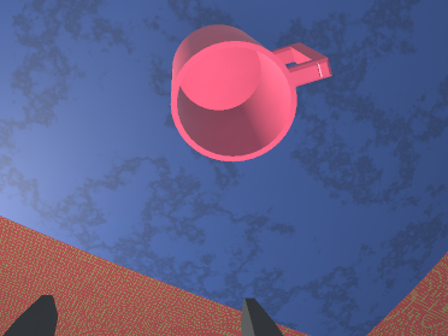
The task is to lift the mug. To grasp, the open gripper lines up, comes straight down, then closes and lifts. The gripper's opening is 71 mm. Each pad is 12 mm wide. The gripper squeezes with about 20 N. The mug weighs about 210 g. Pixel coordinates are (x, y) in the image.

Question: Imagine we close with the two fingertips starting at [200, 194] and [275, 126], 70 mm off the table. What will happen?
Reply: A finger hits the mug on the way in.
